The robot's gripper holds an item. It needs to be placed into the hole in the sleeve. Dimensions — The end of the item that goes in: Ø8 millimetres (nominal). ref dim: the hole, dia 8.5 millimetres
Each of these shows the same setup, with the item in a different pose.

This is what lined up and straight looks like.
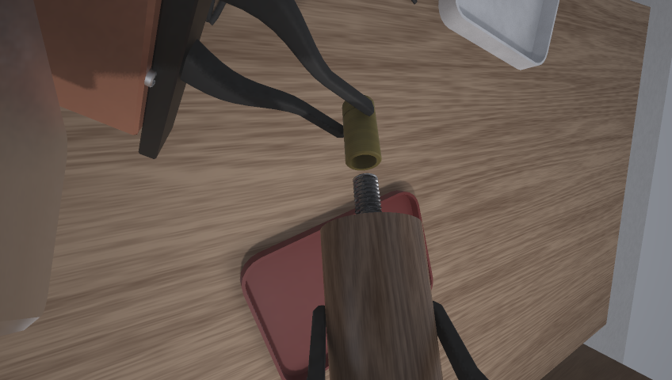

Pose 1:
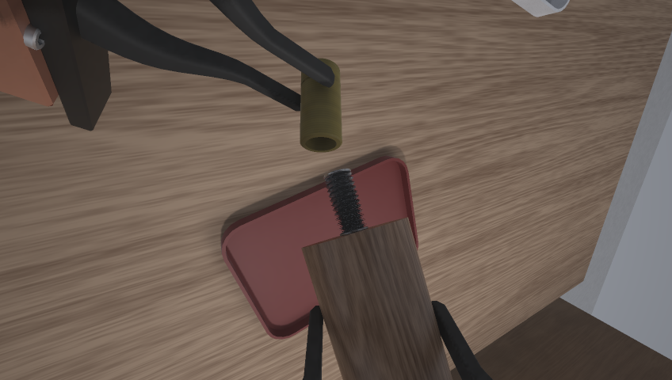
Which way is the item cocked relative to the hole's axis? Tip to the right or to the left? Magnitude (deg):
15.0° left

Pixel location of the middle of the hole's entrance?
[321, 144]

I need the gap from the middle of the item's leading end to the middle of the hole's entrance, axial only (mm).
8.1
